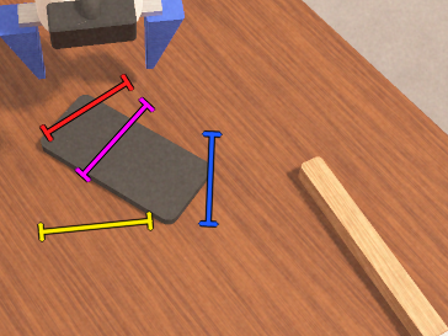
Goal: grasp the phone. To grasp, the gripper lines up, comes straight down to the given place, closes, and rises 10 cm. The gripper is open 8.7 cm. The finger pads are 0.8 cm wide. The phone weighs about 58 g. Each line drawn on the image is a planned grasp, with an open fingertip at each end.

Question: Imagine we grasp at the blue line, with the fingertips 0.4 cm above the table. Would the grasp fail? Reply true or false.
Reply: true
